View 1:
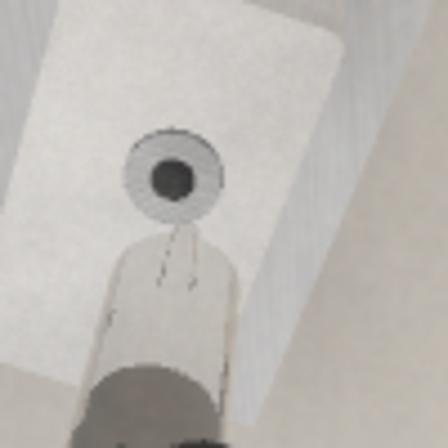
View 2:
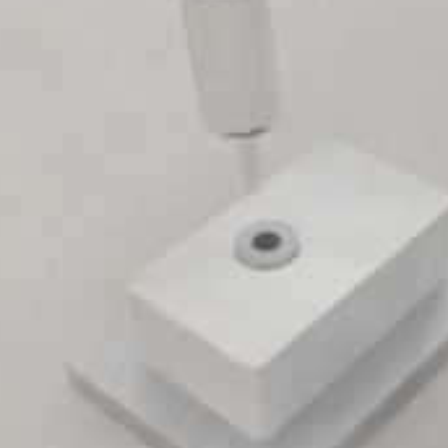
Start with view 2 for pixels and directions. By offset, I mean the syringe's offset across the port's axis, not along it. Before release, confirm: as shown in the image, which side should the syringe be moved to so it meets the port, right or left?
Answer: Right
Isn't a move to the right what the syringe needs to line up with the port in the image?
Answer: Yes
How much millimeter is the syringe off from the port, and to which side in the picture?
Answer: 1.8 mm to the left
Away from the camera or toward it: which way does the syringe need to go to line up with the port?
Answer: toward
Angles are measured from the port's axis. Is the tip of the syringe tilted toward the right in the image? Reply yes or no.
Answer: yes
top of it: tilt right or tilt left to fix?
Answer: right
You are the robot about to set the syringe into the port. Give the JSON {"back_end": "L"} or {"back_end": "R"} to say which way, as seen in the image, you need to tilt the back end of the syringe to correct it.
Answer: {"back_end": "R"}
